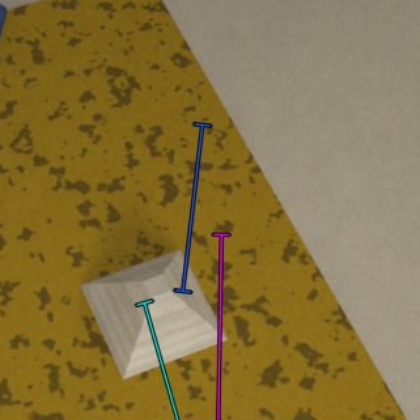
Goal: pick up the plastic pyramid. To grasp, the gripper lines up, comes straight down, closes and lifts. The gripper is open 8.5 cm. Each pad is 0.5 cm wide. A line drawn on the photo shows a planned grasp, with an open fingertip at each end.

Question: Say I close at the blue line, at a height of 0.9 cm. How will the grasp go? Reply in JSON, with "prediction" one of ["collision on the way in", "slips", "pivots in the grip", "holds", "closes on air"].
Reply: {"prediction": "collision on the way in"}
